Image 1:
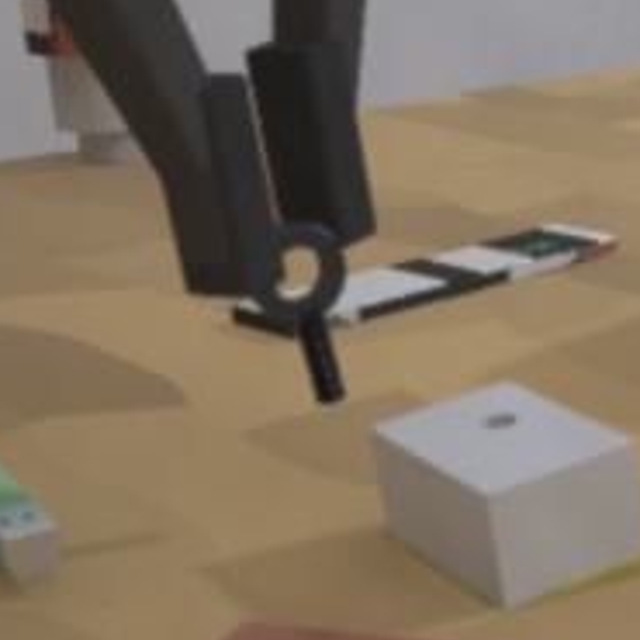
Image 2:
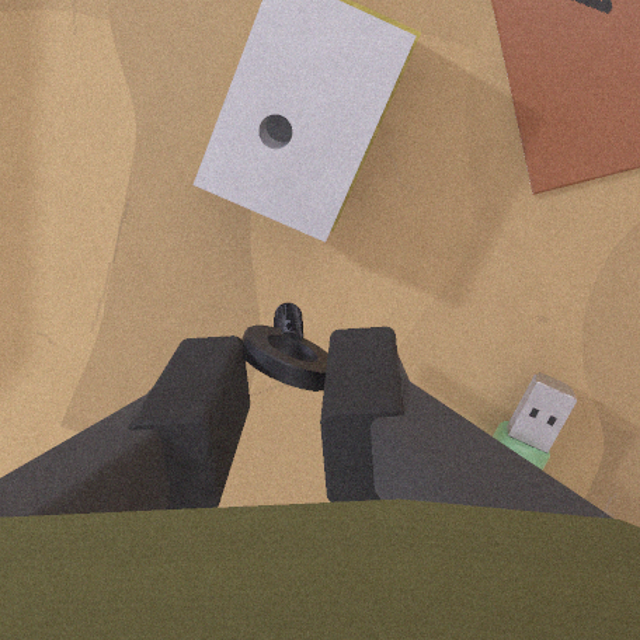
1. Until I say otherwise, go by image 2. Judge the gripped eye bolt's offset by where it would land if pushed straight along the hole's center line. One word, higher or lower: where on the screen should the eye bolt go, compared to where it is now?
higher
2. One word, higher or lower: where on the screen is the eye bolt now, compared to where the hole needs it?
lower
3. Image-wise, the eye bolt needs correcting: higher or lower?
Higher
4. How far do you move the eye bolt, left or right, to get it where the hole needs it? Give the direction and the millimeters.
1.7 mm left
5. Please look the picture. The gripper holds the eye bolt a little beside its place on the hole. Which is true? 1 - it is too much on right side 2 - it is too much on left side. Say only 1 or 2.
1
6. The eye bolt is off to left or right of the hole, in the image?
Right
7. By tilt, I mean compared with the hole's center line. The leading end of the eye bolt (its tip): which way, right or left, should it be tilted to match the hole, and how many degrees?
Right, 5°
